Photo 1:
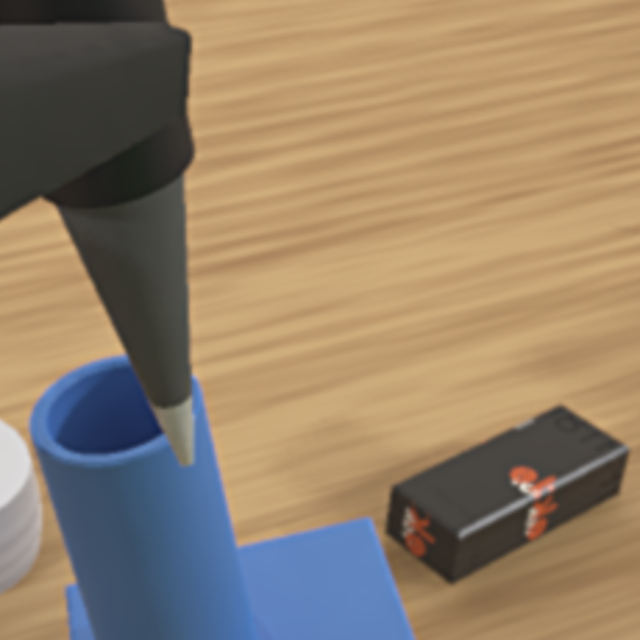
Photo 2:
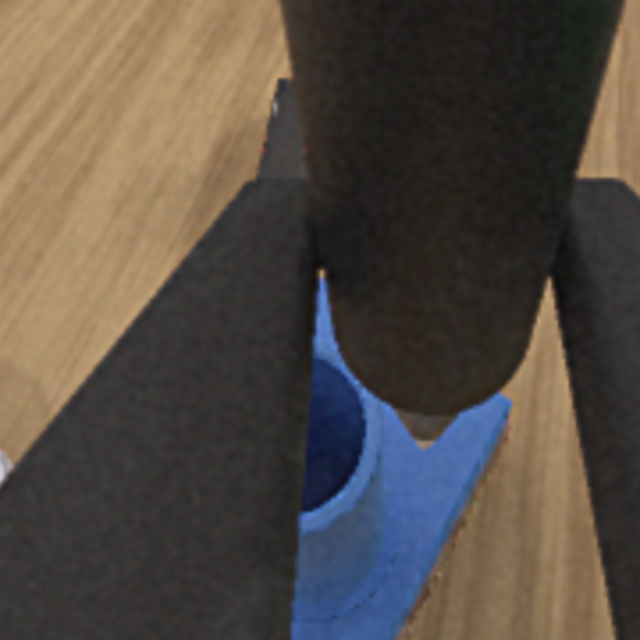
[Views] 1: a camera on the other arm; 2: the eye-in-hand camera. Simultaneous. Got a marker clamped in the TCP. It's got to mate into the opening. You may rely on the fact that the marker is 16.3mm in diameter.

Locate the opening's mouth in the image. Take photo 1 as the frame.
(114, 405)
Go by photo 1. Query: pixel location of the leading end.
(186, 461)
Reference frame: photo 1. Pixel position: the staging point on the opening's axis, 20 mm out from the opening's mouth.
(76, 266)
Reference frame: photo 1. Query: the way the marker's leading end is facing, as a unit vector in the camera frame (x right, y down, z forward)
[0.22, 0.81, 0.55]
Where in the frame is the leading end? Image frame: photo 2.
(424, 441)
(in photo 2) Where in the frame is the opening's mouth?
(290, 429)
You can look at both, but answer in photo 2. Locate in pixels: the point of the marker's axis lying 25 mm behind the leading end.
(428, 363)
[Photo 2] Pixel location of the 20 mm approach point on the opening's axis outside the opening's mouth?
(272, 368)
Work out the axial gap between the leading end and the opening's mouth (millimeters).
0.2
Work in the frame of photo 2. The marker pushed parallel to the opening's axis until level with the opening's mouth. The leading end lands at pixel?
(424, 441)
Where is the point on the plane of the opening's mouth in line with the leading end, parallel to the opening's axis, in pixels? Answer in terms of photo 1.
(186, 462)
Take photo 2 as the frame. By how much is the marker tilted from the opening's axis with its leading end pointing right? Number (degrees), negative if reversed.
0
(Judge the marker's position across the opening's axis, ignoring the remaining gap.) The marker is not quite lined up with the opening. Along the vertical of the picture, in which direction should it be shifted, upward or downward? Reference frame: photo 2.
Upward
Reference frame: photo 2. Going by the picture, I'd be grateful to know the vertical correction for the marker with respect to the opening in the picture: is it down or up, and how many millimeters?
Up, 1.3 mm
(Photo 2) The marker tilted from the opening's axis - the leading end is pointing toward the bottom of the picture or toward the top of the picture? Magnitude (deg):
0 deg
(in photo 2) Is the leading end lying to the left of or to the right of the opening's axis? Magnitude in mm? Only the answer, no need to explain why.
15.0 mm right
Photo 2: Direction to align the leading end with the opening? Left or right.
left
